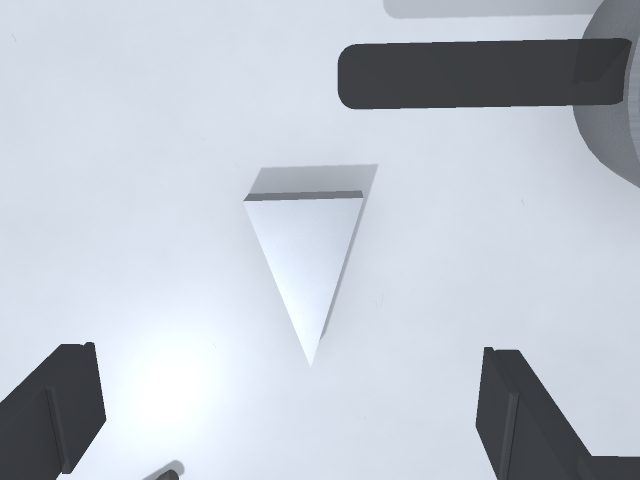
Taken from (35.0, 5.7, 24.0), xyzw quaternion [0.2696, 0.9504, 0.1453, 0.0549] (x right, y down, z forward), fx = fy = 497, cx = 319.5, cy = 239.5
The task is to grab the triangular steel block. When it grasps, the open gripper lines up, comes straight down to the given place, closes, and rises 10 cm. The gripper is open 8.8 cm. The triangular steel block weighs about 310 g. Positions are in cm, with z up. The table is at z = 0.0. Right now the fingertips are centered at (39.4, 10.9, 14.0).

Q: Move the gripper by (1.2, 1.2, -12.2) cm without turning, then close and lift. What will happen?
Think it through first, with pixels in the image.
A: Open fingertips: (211, 264) and (396, 265)
Their height above the table: 1.9 cm
Way in: clear.
Between the pads: nothing. They close 0.2 cm short of it.
Answer: The fingers miss it, and close on air.

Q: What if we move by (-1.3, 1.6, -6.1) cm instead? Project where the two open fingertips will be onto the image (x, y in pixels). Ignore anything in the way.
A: (234, 298) and (484, 301)

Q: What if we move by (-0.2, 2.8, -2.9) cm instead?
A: (207, 390) and (499, 395)
